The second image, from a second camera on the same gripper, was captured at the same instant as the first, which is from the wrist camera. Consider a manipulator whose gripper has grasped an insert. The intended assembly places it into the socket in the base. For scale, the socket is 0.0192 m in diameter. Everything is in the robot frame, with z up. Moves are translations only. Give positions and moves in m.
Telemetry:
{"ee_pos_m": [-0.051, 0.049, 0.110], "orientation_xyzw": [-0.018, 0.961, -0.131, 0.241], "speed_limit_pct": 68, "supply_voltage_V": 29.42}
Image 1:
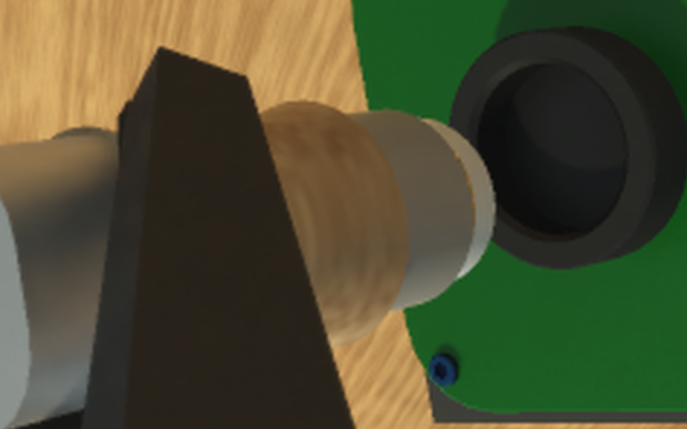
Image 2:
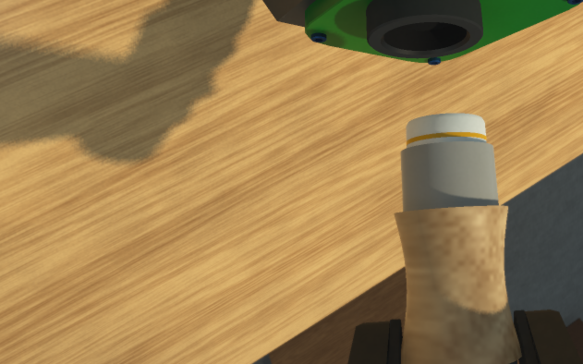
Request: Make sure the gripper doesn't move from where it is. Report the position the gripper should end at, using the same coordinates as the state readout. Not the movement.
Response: [-0.051, 0.049, 0.110]
